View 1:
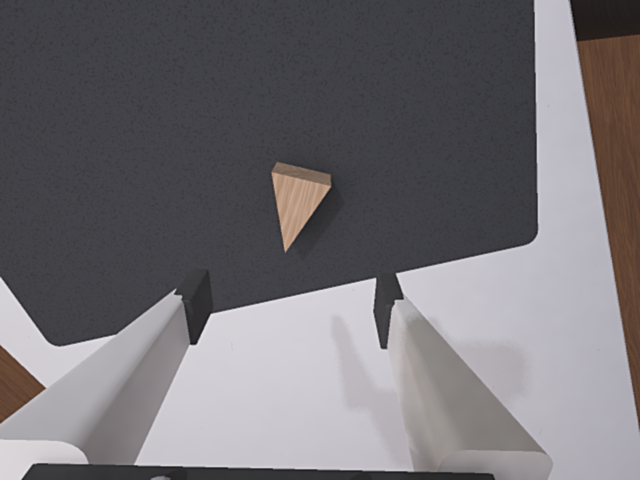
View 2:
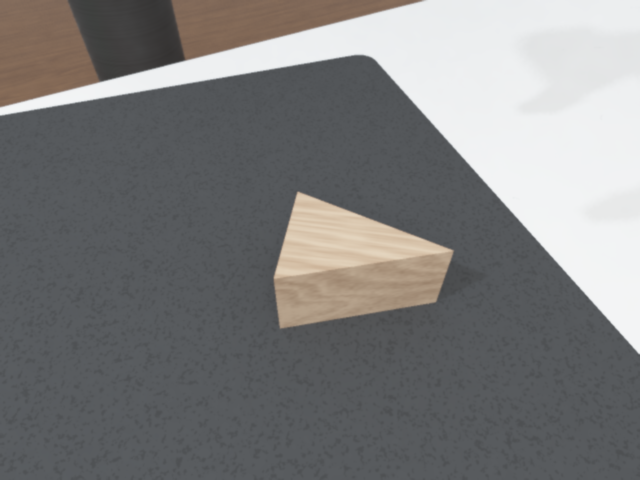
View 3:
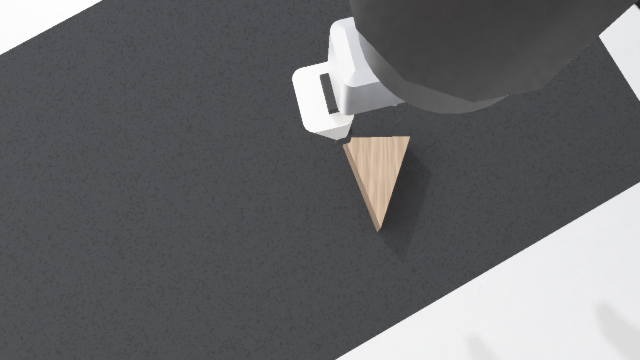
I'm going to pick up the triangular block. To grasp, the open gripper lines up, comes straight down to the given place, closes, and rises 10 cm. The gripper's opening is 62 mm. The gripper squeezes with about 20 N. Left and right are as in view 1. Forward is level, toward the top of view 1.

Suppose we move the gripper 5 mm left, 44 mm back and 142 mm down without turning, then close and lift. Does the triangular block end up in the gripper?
Yes.

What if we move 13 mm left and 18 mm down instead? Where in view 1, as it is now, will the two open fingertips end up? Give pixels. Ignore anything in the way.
(194, 266) and (339, 269)

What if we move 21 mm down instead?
(225, 263) and (368, 266)

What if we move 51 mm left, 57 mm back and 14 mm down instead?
(130, 373) and (258, 376)

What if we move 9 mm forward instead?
(208, 268) and (376, 271)

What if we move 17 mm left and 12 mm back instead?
(172, 316) and (329, 319)

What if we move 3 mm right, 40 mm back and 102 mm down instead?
(265, 258) and (357, 260)

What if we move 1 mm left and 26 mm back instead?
(216, 342) and (367, 345)

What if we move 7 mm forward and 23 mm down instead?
(224, 246) and (368, 250)
